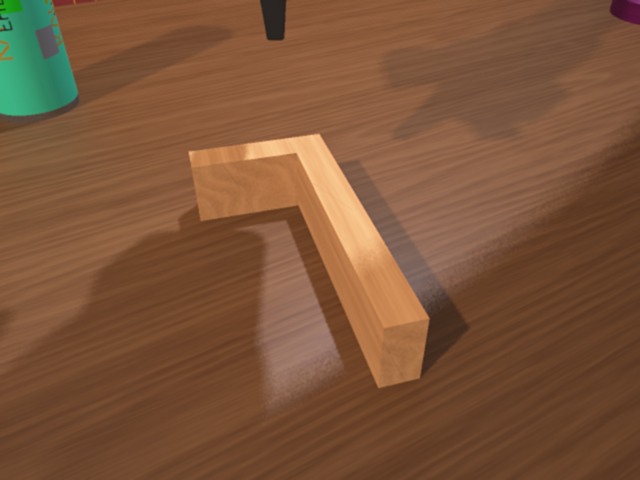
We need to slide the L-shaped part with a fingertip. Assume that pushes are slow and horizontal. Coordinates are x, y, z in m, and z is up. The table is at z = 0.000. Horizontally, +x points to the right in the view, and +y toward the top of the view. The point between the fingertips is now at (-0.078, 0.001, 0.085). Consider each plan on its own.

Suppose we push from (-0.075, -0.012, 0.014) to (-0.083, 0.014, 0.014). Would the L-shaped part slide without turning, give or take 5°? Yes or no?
Yes

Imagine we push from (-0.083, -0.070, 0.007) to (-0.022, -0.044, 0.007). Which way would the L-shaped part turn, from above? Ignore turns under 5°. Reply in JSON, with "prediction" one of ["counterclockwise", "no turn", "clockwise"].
{"prediction": "counterclockwise"}

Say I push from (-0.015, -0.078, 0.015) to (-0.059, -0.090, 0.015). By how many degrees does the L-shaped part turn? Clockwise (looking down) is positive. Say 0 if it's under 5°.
20

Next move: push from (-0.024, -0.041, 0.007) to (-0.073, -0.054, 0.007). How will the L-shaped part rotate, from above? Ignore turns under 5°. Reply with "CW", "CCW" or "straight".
CW

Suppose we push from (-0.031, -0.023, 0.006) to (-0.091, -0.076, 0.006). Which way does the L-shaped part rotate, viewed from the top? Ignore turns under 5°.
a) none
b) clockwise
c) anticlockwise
b
